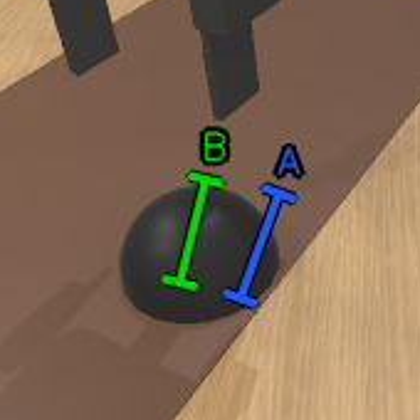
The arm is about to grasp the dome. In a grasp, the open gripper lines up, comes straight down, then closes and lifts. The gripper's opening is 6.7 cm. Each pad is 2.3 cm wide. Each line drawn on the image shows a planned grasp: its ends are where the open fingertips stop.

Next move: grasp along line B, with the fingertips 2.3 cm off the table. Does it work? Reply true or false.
false
